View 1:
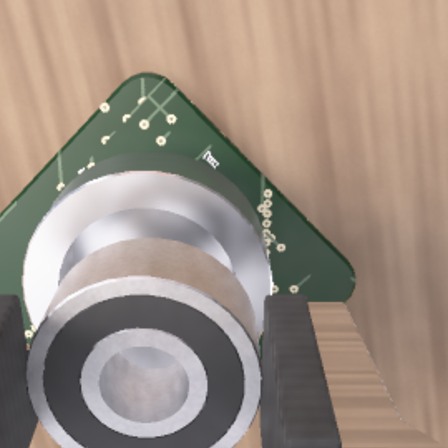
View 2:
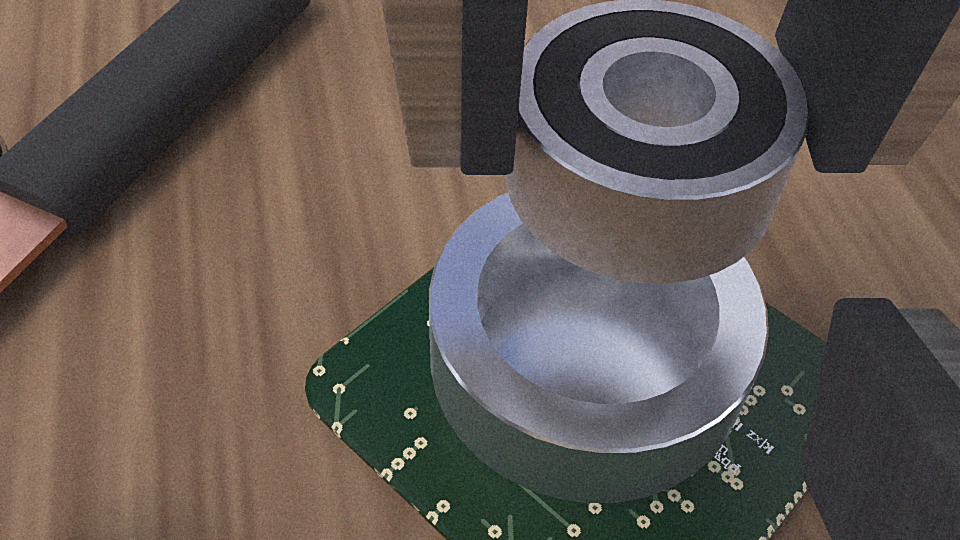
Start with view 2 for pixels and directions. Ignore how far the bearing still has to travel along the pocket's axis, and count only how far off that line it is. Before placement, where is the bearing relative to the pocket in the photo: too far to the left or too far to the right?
It's too far to the right.
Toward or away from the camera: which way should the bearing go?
Toward the camera
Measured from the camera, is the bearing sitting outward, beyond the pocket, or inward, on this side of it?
Outward
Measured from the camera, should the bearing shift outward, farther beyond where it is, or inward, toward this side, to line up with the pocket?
Inward
